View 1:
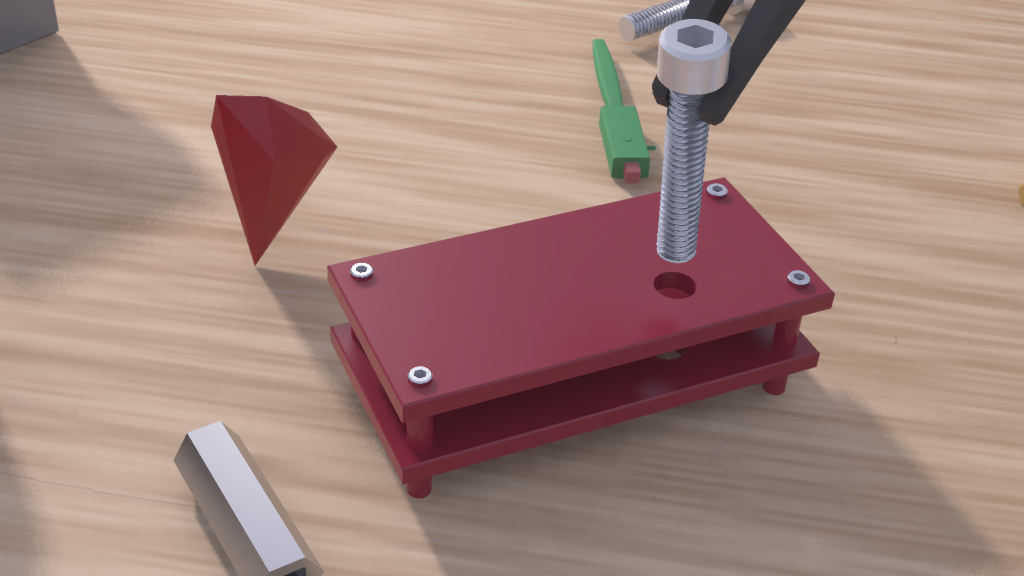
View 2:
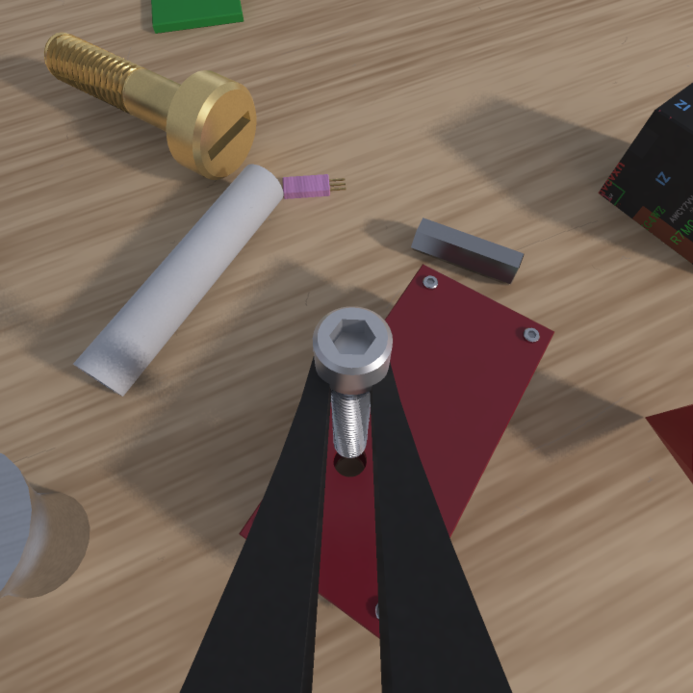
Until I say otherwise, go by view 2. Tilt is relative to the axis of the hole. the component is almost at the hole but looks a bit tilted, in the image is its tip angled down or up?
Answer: its tip is angled down.

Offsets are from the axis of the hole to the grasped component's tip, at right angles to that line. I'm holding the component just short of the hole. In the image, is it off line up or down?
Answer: up

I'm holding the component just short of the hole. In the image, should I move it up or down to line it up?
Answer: down
